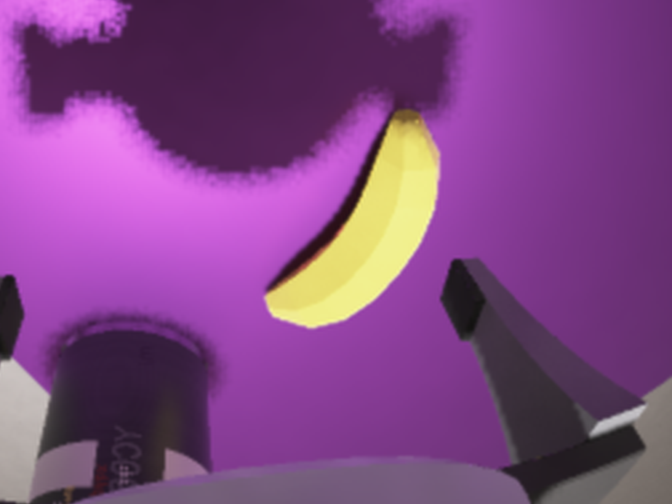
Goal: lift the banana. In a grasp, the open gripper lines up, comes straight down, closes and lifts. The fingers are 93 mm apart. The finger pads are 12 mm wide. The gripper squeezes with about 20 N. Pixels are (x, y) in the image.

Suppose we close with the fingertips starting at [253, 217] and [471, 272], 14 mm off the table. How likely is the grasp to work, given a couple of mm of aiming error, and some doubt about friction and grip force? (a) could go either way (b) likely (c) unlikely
a
